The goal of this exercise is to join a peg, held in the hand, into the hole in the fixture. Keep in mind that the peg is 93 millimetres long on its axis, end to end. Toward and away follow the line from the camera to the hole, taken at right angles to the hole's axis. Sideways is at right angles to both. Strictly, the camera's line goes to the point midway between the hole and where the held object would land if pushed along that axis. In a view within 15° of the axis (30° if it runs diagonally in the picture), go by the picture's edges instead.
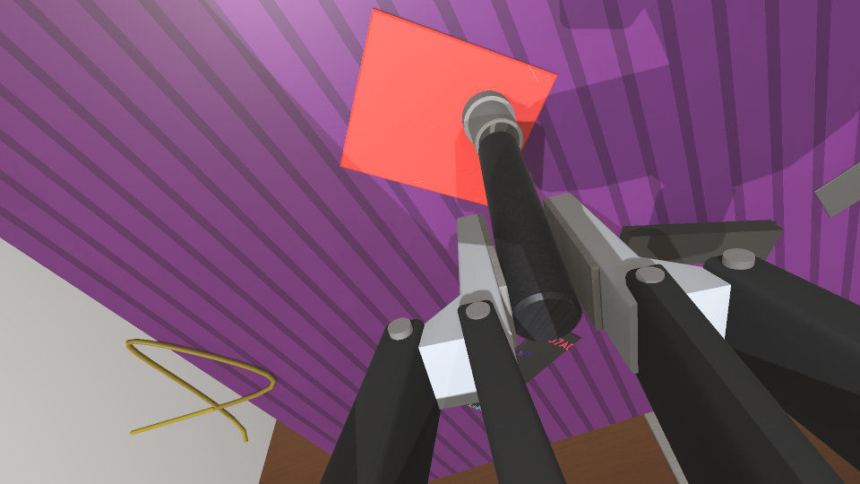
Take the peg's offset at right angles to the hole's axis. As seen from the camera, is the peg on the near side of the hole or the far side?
near
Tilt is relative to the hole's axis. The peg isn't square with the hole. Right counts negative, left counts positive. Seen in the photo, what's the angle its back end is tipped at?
4°
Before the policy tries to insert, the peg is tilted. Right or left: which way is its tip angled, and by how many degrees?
Right, 4 degrees
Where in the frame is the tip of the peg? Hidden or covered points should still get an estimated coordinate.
(498, 149)
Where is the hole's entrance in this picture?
(499, 142)
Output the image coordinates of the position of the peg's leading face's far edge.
(504, 163)
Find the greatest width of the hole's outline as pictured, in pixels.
43
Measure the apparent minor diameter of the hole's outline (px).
38
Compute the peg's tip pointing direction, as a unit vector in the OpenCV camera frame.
[0.01, -0.61, 0.79]
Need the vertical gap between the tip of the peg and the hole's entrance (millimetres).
9
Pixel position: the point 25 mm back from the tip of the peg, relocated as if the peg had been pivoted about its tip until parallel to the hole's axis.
(510, 177)
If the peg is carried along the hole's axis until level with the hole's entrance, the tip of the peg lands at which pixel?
(494, 141)
